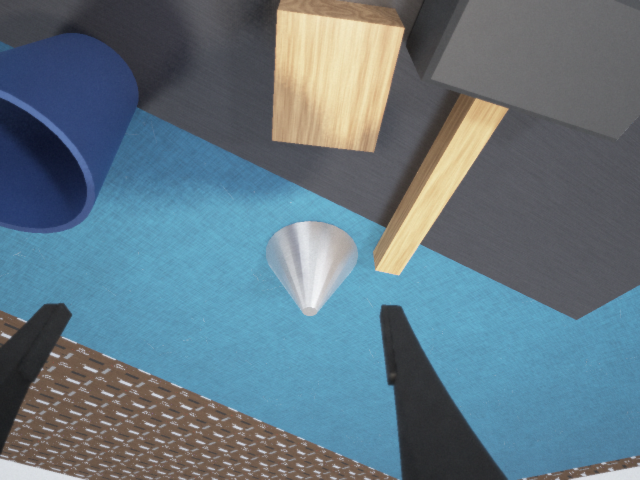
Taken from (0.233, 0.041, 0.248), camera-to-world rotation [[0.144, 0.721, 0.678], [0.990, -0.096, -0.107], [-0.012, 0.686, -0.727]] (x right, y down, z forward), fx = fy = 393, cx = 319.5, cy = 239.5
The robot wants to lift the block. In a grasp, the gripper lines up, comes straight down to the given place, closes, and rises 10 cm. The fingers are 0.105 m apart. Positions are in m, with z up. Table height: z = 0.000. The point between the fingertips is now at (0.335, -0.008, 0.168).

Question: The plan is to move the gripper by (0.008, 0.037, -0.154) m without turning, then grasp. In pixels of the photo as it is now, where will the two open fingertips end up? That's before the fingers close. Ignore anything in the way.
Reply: (247, 111) and (415, 111)

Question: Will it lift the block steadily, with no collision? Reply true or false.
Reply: true

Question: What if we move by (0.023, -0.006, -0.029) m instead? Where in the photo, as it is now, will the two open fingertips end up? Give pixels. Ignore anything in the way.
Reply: (118, 286) and (361, 287)

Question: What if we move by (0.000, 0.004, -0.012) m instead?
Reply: (95, 279) and (387, 280)

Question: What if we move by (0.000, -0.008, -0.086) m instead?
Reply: (135, 169) and (346, 169)

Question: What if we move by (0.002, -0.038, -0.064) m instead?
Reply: (61, 205) and (284, 205)

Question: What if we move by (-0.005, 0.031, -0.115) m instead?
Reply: (219, 122) and (416, 122)

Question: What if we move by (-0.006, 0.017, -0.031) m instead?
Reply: (139, 230) and (416, 230)

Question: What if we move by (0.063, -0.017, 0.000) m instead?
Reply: (115, 395) and (348, 397)

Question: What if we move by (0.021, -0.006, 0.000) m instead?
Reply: (86, 342) and (366, 344)
